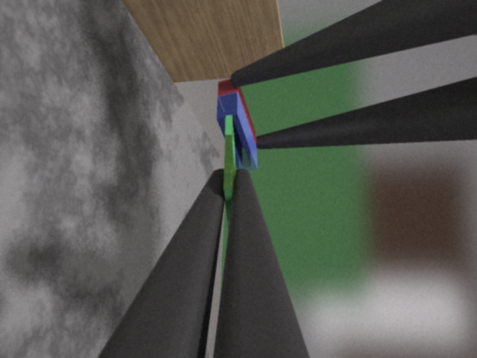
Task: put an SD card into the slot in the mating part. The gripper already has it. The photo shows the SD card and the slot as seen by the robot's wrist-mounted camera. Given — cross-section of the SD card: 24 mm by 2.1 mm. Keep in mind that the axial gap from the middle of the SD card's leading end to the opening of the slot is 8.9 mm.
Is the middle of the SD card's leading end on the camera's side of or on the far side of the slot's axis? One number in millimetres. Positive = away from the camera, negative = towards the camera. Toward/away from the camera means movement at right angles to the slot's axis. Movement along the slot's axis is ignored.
-10
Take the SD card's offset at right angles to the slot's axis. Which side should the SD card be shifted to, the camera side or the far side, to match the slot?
The far side, 10 mm.
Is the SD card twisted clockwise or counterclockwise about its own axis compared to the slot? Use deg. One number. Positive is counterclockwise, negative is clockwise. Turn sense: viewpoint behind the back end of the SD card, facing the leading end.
-13
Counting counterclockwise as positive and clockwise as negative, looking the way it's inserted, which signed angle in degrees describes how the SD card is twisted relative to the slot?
-13°
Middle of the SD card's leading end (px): [231, 142]
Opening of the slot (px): [238, 145]
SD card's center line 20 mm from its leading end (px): [230, 185]
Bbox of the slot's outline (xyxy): [224, 120, 250, 168]
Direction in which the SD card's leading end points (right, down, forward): [0.00, -0.74, 0.67]
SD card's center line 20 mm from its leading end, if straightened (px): [230, 185]
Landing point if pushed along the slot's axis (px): [231, 125]
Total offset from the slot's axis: 11 mm
